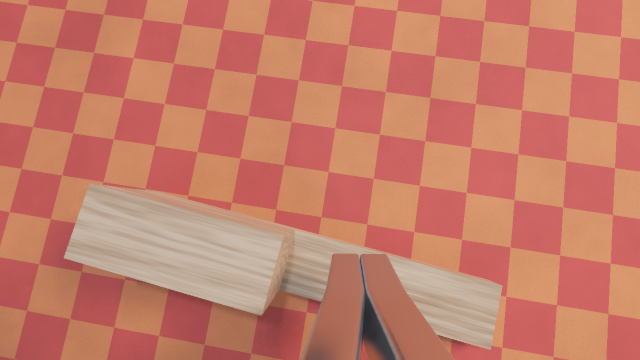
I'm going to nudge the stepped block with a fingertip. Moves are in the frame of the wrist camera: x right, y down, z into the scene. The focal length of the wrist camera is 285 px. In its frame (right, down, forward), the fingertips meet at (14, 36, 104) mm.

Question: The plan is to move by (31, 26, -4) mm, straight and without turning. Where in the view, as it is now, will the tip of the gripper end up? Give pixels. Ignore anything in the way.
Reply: (449, 358)

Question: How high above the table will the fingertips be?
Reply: 35 mm

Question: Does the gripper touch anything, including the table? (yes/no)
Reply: no
